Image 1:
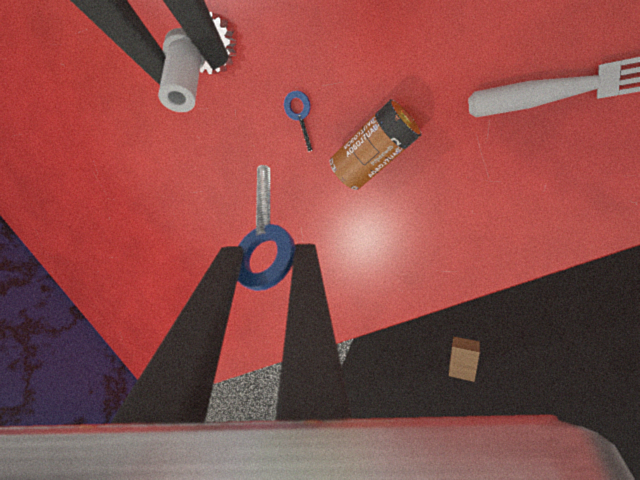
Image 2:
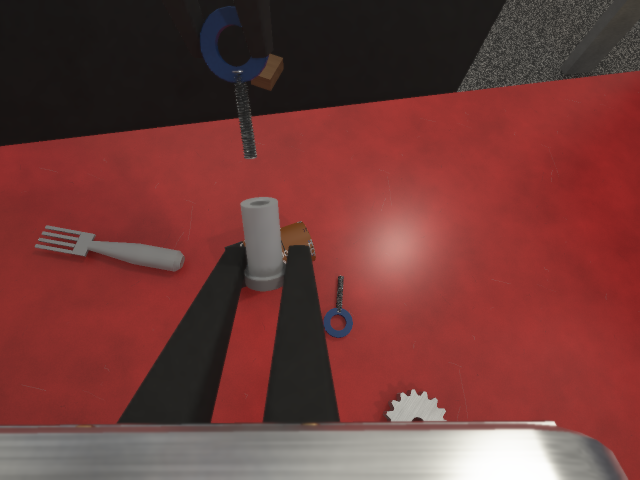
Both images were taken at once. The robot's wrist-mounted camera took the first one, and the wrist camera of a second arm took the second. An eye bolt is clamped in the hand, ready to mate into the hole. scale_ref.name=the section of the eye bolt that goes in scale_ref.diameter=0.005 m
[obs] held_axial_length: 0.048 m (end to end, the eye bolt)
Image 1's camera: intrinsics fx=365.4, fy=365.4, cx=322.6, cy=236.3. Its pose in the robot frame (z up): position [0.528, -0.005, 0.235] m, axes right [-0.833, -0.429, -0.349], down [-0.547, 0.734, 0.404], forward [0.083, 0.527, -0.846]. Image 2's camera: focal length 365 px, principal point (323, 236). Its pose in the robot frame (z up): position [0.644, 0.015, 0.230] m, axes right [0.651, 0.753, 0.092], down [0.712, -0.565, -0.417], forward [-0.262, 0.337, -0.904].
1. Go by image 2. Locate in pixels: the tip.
(250, 157)

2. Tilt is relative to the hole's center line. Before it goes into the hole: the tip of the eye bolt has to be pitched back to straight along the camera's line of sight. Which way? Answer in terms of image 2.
Toward the lens

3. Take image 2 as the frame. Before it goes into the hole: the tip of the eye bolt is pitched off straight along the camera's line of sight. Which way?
Away from the lens

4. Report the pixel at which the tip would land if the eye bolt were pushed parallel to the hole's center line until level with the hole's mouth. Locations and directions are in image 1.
(263, 155)

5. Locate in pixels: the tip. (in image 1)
(263, 168)

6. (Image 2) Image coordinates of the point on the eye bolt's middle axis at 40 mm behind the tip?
(233, 34)

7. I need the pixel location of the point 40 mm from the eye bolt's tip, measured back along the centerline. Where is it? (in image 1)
(263, 265)

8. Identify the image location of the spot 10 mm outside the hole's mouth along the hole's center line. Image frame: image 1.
(173, 122)

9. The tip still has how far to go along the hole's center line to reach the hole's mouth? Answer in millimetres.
6.4 mm

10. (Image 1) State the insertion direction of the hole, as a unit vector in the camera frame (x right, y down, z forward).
[-0.07, -0.88, 0.47]

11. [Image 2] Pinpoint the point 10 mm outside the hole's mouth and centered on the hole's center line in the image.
(255, 167)

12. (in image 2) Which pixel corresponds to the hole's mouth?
(259, 202)

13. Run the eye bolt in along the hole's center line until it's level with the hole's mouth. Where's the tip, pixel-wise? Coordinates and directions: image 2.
(252, 175)

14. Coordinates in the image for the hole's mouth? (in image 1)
(177, 98)

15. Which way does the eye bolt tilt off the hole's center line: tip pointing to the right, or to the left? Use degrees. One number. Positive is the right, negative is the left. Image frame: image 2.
2

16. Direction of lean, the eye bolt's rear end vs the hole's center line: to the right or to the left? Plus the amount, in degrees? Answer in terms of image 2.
Left, 2 deg

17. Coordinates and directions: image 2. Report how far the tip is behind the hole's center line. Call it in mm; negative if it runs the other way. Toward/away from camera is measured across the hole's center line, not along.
36.0

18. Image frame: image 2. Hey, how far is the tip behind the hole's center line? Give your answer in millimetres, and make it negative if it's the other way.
36.0

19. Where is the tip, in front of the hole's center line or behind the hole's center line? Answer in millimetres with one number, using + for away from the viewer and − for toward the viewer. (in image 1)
20.4

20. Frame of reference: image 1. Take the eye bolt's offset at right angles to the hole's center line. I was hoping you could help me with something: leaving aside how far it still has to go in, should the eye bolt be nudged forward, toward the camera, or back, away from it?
forward
